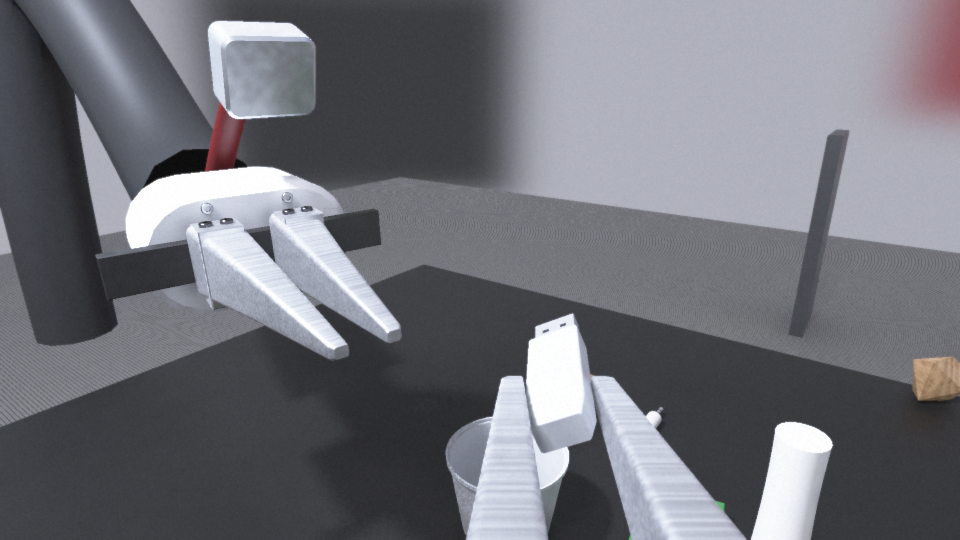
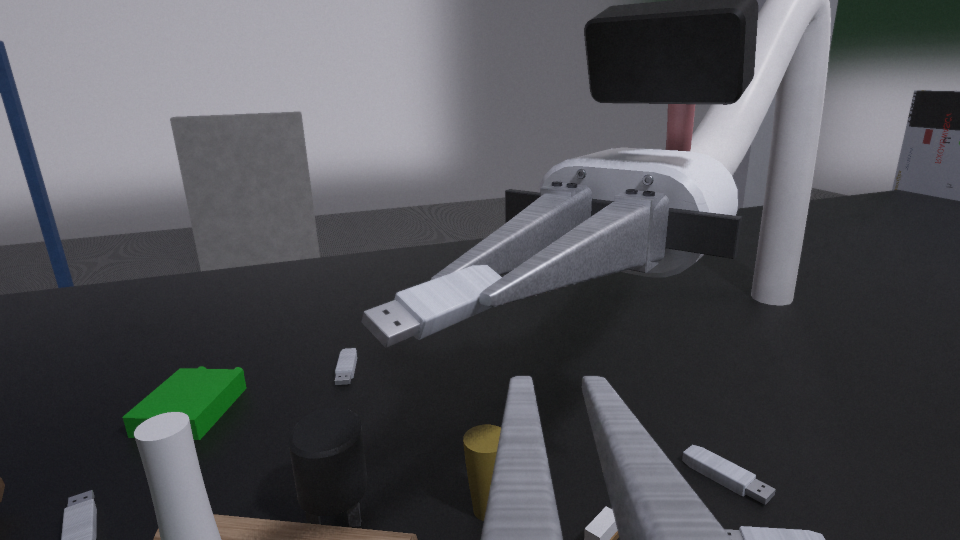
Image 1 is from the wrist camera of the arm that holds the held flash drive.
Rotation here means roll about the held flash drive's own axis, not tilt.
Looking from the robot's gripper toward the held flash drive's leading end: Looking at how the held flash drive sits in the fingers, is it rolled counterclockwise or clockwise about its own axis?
counterclockwise
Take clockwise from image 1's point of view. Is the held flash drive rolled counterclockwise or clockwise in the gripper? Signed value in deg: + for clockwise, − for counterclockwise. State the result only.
-24
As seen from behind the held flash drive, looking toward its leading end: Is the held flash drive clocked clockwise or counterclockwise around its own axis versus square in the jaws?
counterclockwise
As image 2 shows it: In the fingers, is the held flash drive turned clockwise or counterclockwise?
clockwise
